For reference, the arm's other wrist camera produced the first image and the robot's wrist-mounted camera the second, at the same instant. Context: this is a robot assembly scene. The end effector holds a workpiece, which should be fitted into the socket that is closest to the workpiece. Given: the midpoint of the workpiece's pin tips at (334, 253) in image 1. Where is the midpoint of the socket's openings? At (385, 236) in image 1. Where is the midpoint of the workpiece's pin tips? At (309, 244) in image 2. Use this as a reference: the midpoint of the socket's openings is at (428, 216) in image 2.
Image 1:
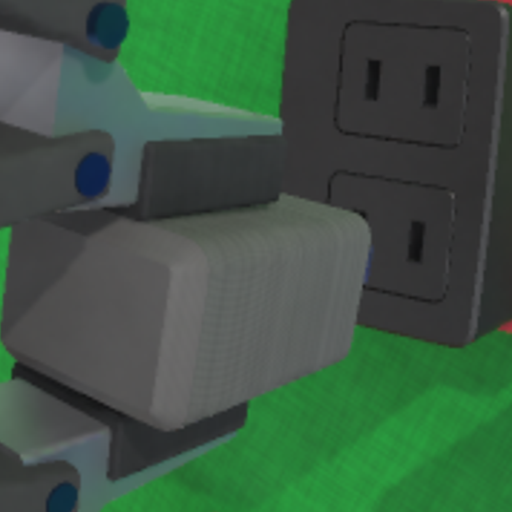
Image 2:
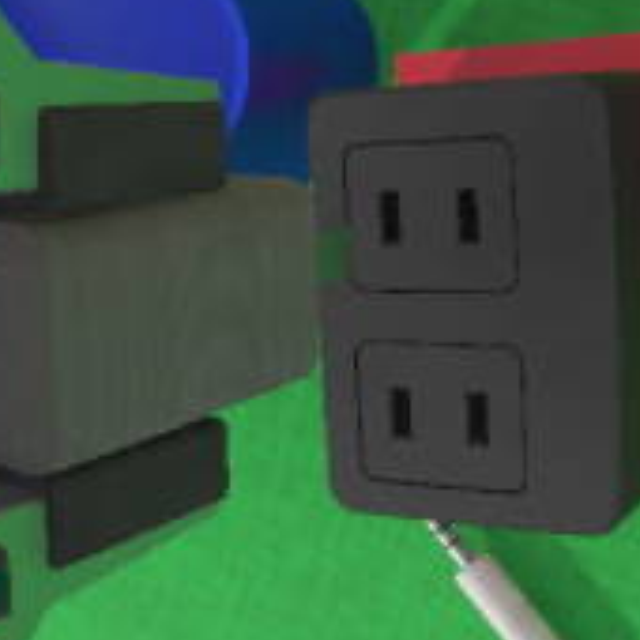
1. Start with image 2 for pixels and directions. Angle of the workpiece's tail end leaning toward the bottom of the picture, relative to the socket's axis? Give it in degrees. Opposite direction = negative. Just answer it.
+1
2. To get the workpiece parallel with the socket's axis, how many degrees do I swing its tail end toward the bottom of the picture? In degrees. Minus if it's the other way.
-1
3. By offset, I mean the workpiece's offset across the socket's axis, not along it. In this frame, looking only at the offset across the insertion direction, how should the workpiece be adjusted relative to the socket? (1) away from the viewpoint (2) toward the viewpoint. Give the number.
2
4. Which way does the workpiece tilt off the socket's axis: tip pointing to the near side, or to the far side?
Near side
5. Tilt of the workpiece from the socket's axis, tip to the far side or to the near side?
Near side
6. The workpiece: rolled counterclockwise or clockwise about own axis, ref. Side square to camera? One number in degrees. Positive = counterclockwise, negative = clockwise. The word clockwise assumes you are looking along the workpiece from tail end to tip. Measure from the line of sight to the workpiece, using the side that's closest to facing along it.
-17
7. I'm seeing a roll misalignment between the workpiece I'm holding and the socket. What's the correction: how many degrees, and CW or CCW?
4° CCW
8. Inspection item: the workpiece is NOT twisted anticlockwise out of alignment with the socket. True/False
True
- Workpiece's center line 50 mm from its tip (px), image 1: (145, 294)
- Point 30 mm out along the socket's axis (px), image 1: (301, 256)
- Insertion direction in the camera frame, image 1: [0.55, 0.02, 0.83]
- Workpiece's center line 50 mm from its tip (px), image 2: (17, 316)
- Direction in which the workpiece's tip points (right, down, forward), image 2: [0.61, -0.03, 0.79]
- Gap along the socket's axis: 25.7 mm
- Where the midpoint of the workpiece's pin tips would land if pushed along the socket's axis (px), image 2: (405, 222)
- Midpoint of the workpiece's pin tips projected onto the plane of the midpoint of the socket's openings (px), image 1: (403, 235)
